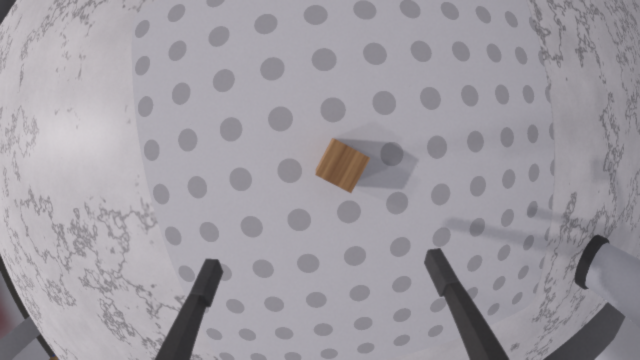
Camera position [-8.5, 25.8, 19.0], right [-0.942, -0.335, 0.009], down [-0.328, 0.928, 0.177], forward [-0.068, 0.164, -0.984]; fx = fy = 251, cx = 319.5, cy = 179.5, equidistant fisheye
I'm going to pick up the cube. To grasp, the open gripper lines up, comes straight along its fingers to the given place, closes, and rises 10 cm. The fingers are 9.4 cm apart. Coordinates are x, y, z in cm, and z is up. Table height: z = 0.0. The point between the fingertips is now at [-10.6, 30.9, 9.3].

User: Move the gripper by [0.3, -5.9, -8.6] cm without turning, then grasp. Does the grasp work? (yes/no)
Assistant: no

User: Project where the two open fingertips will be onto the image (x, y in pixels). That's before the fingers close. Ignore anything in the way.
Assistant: [280, 136] and [405, 132]

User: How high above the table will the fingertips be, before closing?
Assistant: 0.7 cm
